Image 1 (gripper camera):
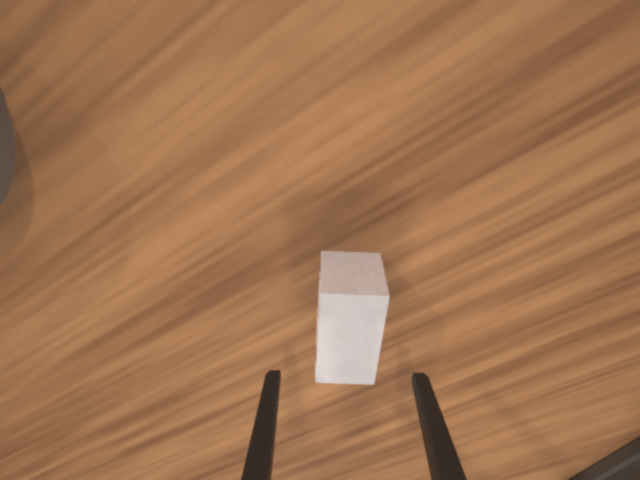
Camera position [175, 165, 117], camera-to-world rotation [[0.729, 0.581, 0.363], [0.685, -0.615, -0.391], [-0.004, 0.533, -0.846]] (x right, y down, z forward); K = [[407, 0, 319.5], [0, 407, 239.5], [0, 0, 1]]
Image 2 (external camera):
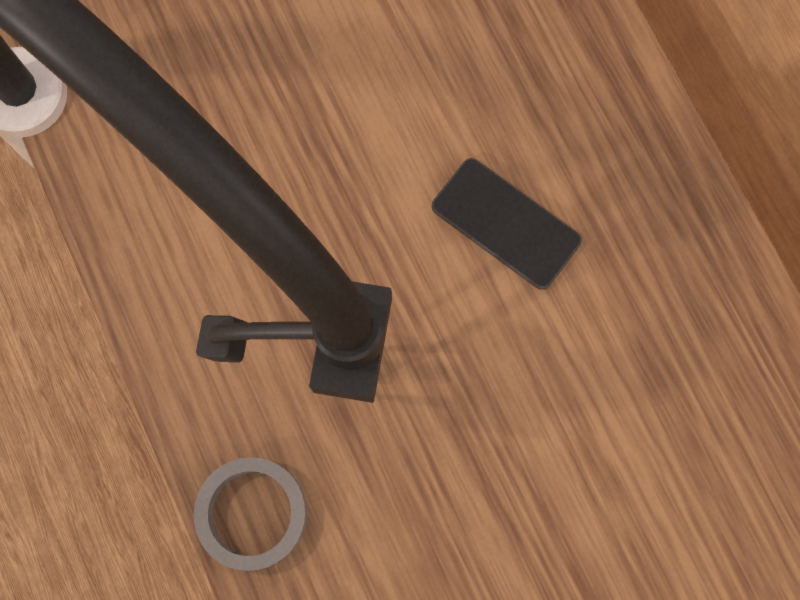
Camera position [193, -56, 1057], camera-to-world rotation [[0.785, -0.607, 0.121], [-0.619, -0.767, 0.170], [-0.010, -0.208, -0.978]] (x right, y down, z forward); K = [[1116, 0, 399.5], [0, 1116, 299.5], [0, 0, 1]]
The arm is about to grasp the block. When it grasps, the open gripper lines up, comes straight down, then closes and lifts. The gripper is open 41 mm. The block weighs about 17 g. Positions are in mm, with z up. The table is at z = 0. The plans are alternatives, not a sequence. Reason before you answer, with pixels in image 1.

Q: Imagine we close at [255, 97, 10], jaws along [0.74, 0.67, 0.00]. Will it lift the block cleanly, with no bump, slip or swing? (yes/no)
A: Open fingertips: [295, 325] and [409, 327]
Their height above the table: 10 mm
Way in: clear.
The fingers overlap it by 13 mm from their tips.
Width at the pads: 20 mm
Once gripped, the pads press on it head-on.
Weight: about 17 g
Center of mass: [347, 318], 5 mm horizontally from the middle of where it's gripped
The pads can hold that.
Answer: yes

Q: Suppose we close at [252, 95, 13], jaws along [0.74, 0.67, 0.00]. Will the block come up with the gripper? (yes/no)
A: Open fingertips: [285, 330] and [401, 332]
Their height above the table: 13 mm
Way in: clear.
The fingers overlap it by 10 mm from their tips.
Width at the pads: 20 mm
Once gripped, the pads press on it head-on.
Weight: about 17 g
Center of mass: [347, 318], 5 mm horizontally from the middle of where it's gripped
The pads can hold that.
Answer: yes
